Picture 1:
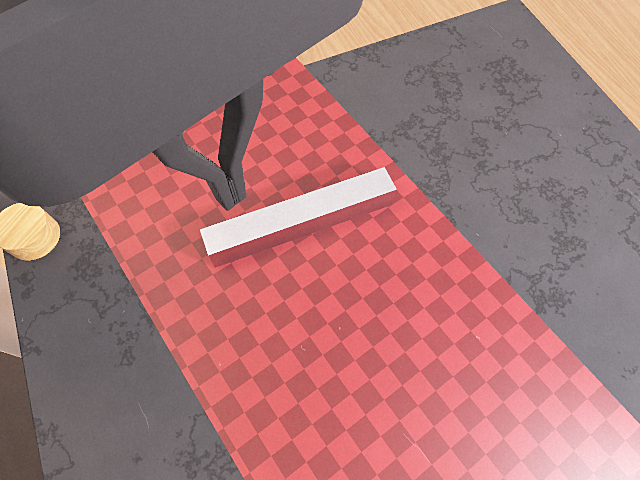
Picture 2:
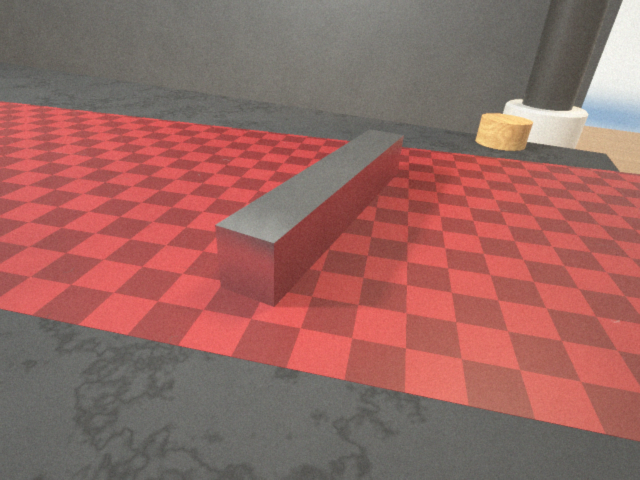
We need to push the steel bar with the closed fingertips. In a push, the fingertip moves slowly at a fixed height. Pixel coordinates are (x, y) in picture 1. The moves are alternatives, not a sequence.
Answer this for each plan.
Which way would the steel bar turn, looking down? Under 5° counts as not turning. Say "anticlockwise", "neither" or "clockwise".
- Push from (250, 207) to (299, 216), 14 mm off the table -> anticlockwise
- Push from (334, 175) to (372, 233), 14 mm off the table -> clockwise
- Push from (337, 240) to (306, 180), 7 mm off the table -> anticlockwise
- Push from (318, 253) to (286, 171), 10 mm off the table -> anticlockwise
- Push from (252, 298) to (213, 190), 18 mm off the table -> clockwise
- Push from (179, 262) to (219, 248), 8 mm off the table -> neither
